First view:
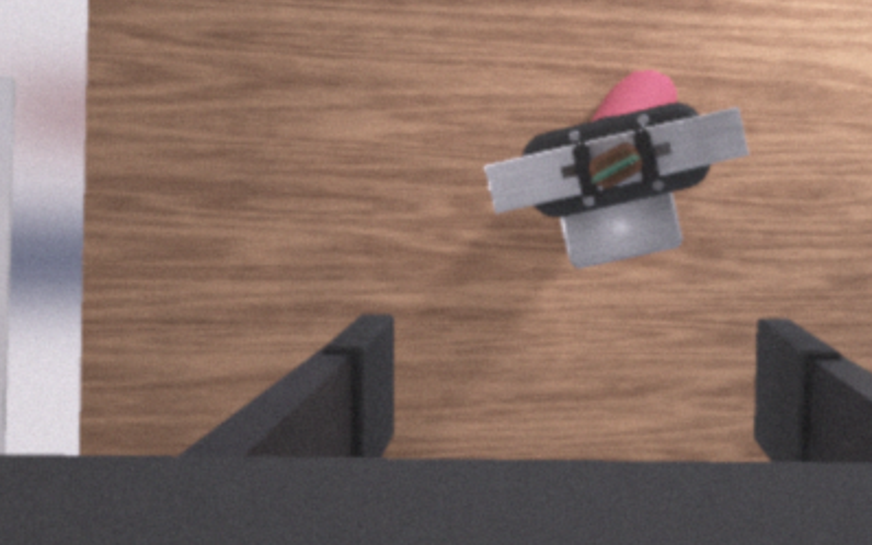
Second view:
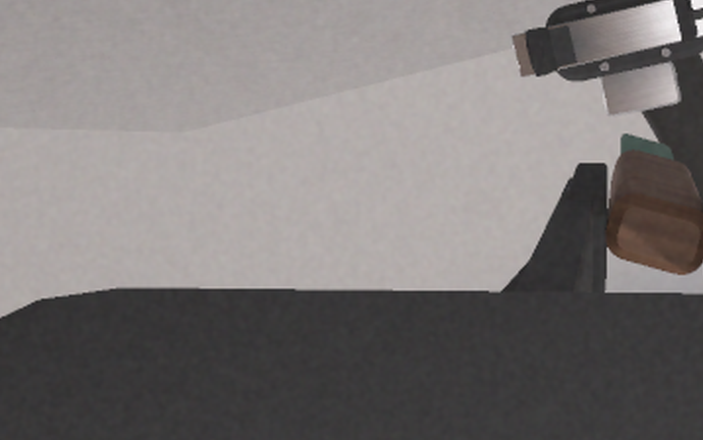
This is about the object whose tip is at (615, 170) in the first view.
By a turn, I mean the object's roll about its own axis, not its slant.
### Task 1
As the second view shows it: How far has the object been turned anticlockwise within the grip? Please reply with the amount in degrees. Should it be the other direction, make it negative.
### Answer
-15
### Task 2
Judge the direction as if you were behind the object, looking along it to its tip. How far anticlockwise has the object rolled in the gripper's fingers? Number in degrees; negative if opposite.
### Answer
-15
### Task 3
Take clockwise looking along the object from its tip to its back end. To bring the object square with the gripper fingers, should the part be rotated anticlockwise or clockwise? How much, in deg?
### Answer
clockwise, 15°
